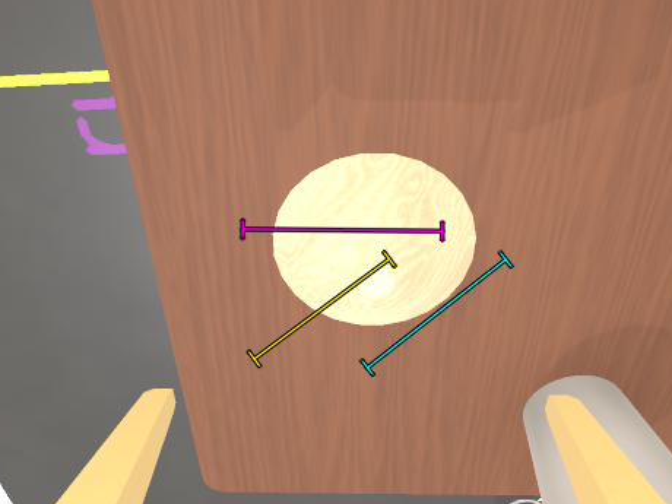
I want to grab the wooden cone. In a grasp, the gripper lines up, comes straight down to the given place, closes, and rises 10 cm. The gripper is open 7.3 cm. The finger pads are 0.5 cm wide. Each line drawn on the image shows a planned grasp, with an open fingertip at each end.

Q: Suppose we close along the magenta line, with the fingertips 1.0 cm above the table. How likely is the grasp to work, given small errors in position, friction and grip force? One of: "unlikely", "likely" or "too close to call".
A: unlikely
